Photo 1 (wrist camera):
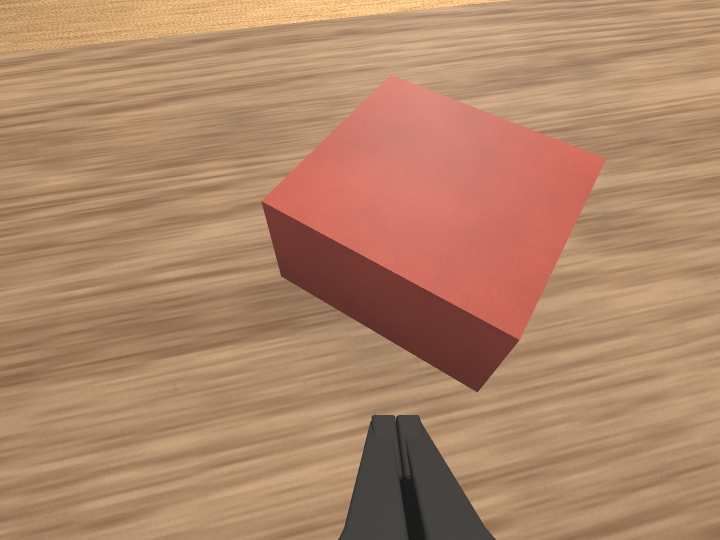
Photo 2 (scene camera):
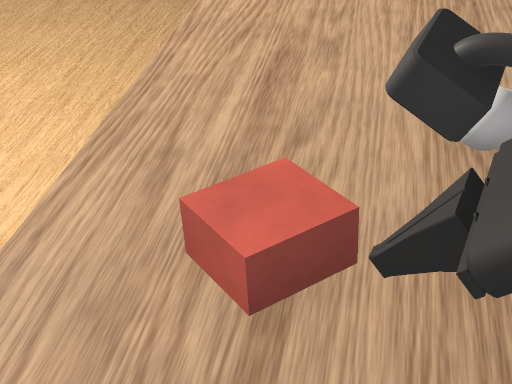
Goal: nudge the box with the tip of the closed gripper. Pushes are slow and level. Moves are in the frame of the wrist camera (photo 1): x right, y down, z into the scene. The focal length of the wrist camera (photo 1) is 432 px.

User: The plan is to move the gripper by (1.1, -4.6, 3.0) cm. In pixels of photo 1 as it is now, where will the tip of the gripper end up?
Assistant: (421, 257)

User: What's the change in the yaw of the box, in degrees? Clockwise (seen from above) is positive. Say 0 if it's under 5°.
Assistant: 0
